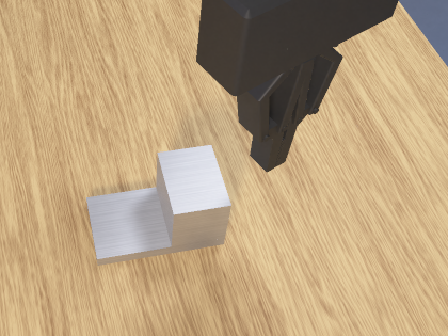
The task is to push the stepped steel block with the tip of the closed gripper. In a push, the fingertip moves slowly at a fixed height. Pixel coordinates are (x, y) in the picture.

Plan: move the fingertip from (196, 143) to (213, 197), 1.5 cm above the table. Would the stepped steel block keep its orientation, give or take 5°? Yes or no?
No

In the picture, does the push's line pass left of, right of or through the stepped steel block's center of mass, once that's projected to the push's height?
Right of it

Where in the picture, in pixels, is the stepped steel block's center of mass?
(178, 204)
